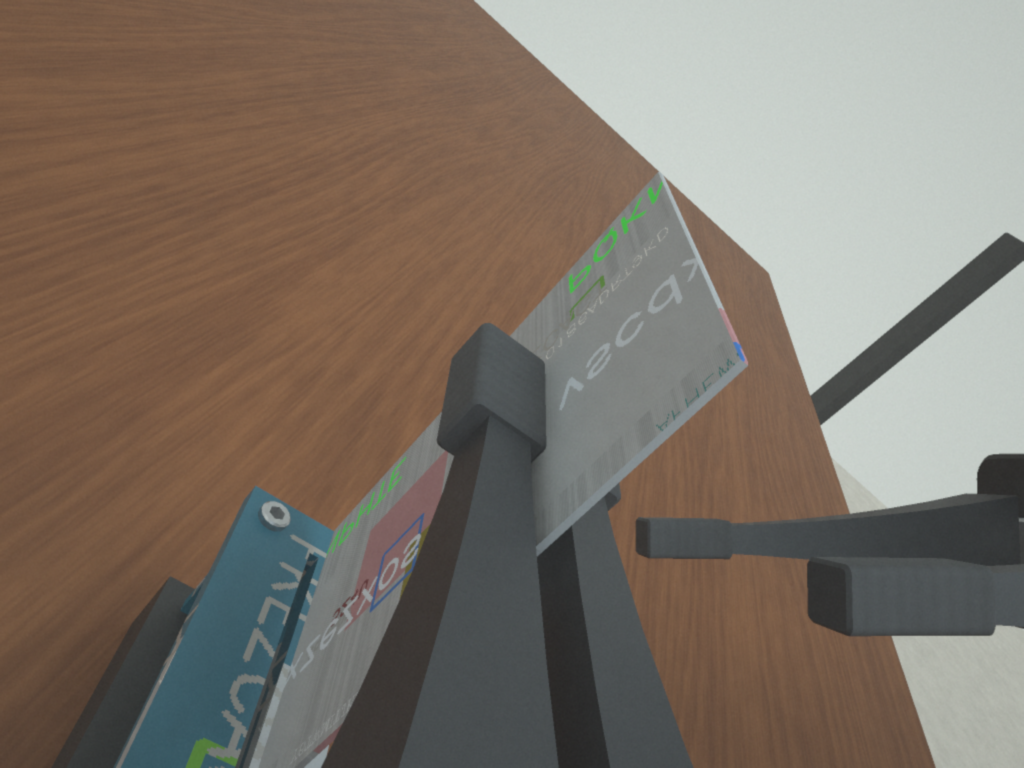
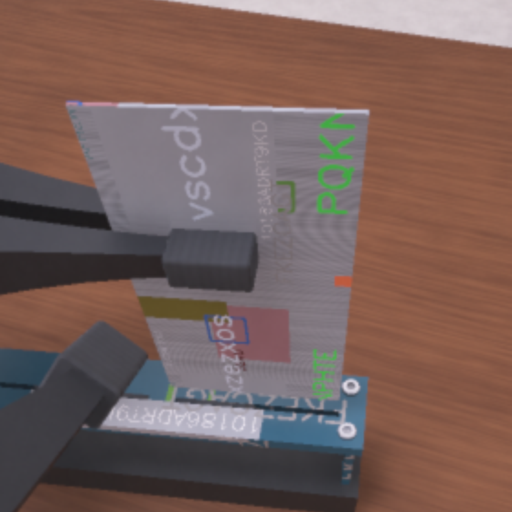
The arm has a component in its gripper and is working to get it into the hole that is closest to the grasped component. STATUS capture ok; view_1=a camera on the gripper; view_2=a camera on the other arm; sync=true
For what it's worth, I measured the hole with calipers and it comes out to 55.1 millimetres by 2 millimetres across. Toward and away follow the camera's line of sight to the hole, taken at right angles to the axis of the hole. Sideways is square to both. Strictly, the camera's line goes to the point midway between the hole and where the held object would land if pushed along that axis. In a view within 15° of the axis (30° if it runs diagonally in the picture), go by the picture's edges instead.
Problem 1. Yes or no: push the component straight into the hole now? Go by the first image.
Yes. It's lined up and straight, so push it straight in.
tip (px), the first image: (299,648)
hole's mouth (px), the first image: (273,674)
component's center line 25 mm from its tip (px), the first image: (388,556)
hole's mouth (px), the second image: (255,406)
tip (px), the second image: (254,392)
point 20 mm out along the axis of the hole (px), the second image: (250,369)
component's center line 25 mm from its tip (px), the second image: (246,340)
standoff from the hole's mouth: 8 mm
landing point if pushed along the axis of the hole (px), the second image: (256,406)
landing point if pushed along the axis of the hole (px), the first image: (273,674)
